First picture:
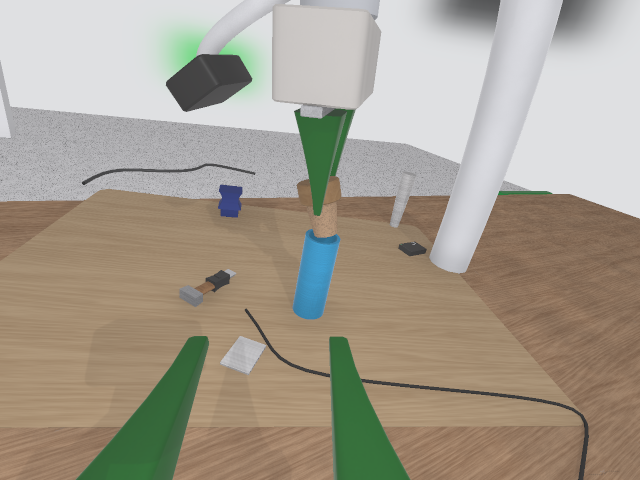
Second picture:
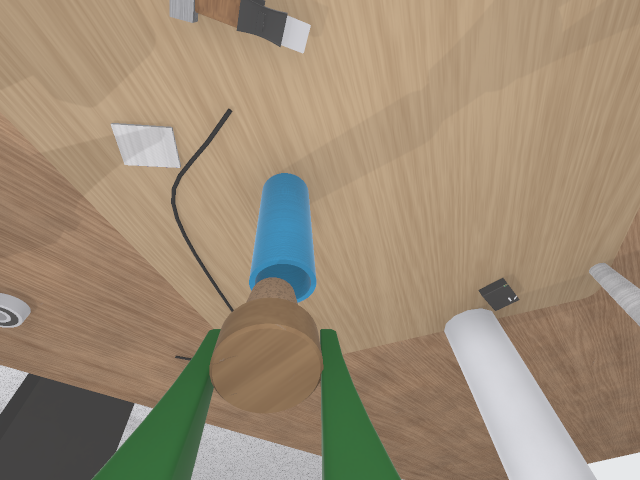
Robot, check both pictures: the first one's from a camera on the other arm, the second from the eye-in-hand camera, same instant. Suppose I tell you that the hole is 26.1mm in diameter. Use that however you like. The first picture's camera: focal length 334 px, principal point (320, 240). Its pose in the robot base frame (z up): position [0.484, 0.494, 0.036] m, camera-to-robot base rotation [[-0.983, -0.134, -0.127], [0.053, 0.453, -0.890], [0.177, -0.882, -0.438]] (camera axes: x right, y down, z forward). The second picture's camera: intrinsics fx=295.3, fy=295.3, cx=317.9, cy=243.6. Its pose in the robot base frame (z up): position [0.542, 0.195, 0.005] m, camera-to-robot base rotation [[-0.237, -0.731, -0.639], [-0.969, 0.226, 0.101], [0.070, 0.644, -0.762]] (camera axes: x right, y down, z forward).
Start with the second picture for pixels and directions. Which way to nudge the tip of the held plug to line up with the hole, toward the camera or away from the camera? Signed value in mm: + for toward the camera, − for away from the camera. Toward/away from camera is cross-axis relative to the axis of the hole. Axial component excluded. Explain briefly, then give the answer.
The second picture: tip at (272, 297), hole at (283, 284)
The first picture: tip at (326, 233), hole at (323, 236)
Let g be the gap along the axis, d the offset away from the second picture's camera, and s the offset to the right in the second picture
s ≈ -4.4 mm
In the second picture it looks 6.1 mm out along the axis: 0.74 g + 0.67 d + 0.01 s = 6.1
In the first picture it looks 2.0 mm across the axis (right is positive): 0.98 d + 0.21 s = 2.0
Solving: g = 5.6 mm, d = 3.0 mm
Answer: 3.0
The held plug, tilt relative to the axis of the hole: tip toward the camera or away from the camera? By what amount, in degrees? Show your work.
If it were straight, the held plug would be seen about 50° from end-on
It's seen about 30° from end-on
Its tail end leans 50 - 30 = 20° toward the camera, so its tip points away from the camera
Answer: Away, 20°
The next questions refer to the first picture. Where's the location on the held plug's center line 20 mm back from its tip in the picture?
(322, 211)
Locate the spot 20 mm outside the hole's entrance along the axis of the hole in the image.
(327, 215)
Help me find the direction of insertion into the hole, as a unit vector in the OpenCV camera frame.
[-0.18, 0.88, 0.44]
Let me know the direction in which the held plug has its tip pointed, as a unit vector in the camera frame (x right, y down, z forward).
[0.15, 0.93, 0.34]
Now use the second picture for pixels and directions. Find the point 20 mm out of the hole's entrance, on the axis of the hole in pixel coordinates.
(282, 320)
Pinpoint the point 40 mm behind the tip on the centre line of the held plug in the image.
(268, 359)
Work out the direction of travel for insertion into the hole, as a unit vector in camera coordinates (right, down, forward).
[-0.07, -0.64, 0.76]
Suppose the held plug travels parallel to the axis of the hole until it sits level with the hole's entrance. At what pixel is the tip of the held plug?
(273, 288)
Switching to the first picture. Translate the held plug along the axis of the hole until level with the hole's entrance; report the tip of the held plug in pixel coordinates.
(324, 239)
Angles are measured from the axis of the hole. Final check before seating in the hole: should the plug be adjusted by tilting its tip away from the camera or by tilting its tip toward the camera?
It should be adjusted by tilting its tip 4° away from the camera.
